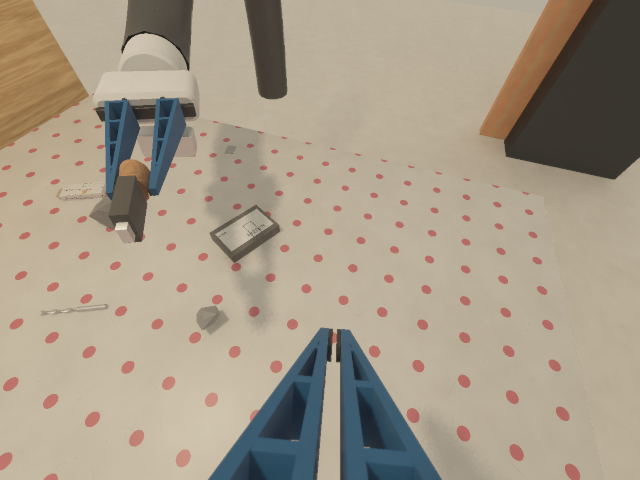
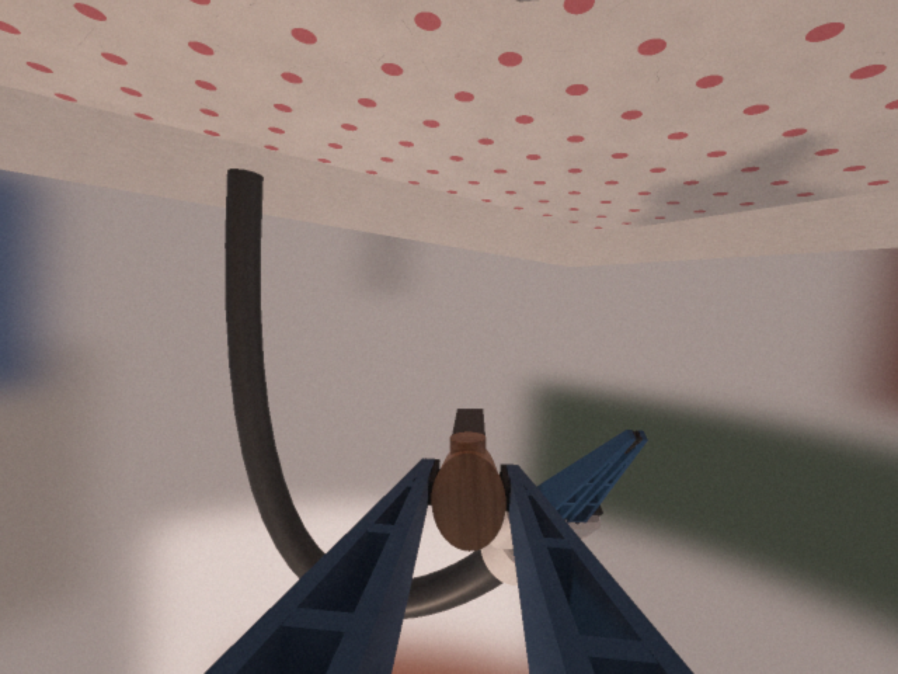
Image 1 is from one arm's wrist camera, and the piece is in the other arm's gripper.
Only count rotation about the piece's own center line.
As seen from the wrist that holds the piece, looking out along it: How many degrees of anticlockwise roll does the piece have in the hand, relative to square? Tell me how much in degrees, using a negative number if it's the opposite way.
4
